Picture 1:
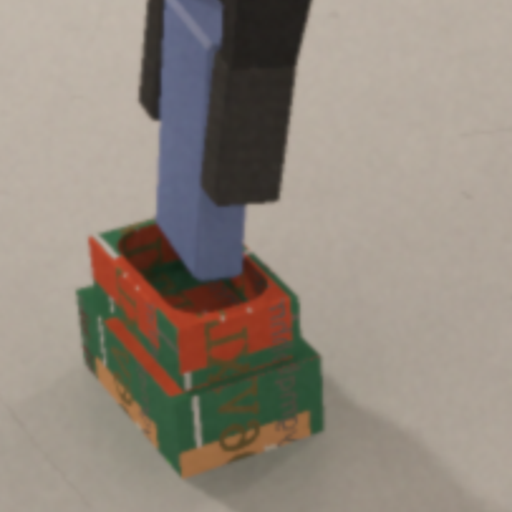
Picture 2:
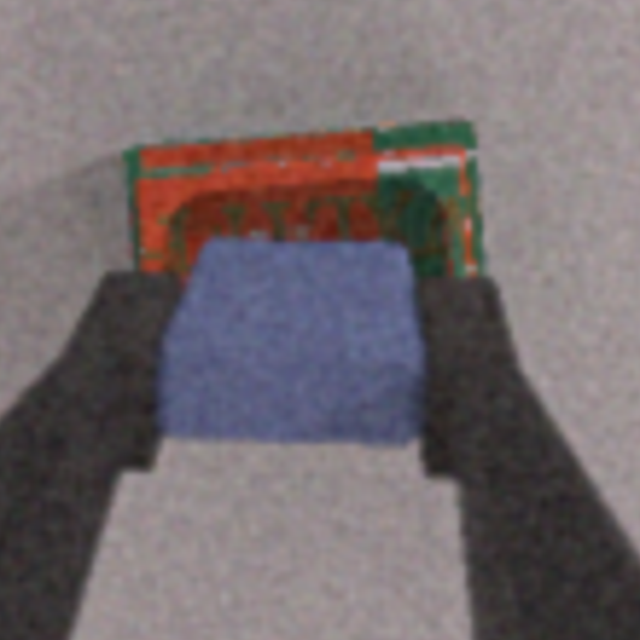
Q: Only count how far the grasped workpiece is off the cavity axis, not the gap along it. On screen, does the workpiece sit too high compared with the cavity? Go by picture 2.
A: No
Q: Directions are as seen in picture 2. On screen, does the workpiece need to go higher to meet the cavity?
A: Yes
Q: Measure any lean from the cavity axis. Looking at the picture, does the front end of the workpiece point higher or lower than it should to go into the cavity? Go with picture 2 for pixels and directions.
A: higher
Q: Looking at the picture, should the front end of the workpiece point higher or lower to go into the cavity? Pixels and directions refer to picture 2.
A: lower
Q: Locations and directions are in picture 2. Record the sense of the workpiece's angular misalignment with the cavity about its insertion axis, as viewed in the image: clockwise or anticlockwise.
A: clockwise
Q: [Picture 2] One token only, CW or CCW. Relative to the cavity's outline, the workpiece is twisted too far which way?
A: CW
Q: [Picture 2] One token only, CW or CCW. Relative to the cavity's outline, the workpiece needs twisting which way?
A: CCW
